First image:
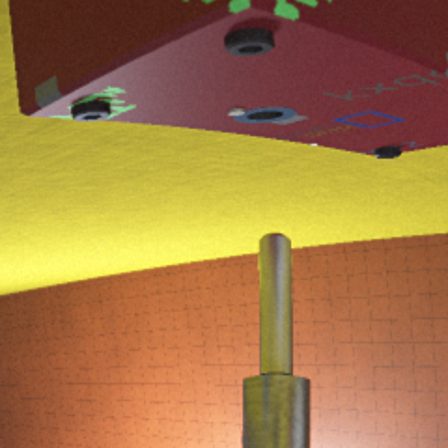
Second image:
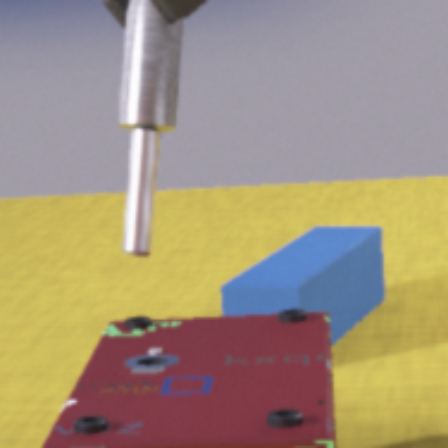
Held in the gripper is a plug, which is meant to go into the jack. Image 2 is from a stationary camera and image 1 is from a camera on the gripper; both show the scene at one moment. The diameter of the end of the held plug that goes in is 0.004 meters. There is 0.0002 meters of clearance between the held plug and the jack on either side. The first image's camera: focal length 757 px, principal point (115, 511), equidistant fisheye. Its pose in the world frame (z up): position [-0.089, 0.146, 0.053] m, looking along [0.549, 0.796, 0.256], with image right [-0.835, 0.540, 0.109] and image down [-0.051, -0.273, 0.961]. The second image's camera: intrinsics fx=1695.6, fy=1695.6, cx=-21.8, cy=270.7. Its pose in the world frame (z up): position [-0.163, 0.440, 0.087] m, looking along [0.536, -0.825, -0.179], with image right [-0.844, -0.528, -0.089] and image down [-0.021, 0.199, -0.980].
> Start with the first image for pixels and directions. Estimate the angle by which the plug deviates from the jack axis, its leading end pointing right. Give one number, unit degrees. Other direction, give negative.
4
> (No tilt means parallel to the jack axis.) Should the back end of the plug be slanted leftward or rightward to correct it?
It should be slanted rightward.
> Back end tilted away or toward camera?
toward
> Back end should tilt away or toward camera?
away
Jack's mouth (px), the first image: (265, 115)
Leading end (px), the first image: (274, 236)
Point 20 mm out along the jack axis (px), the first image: (283, 274)
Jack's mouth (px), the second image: (152, 361)
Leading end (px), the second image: (136, 256)
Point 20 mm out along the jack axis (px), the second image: (142, 221)
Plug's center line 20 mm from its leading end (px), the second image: (147, 113)
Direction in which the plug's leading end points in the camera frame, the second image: [-0.08, 1.00, -0.04]
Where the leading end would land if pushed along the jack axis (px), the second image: (144, 362)
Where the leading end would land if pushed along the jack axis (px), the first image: (260, 117)
